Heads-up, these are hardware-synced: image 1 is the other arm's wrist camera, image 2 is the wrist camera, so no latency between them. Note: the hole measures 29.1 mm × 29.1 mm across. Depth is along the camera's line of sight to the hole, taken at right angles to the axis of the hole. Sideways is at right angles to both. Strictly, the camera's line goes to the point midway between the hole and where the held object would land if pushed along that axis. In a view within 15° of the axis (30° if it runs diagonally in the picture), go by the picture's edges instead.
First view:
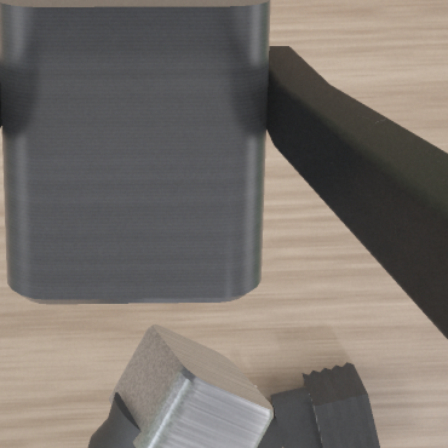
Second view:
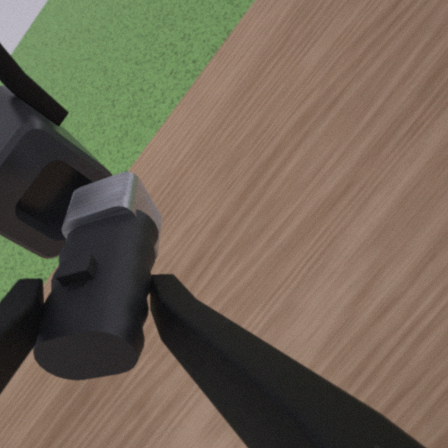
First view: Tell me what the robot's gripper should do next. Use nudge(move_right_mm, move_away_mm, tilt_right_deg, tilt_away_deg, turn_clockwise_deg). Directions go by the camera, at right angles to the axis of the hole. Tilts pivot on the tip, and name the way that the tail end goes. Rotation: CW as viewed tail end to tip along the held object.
nudge(-16.0, -1.6, 29, 19, -17)

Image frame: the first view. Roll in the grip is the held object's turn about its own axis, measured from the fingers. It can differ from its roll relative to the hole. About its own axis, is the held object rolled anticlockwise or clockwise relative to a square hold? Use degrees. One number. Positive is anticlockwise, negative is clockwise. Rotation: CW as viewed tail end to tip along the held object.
28.2
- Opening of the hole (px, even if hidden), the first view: [137, 228]
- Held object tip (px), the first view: [211, 365]
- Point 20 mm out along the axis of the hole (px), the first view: [137, 314]
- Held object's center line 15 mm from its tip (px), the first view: [177, 427]
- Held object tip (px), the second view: [118, 206]
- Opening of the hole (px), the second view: [58, 202]
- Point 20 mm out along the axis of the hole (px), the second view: [76, 225]
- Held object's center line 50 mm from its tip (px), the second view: [92, 319]
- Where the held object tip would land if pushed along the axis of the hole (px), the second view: [84, 170]
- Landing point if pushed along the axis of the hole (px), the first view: [214, 226]

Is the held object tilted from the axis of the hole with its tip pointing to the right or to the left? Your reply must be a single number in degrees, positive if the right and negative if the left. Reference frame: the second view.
33.2

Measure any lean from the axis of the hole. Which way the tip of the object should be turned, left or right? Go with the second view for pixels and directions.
It should be turned to the left.
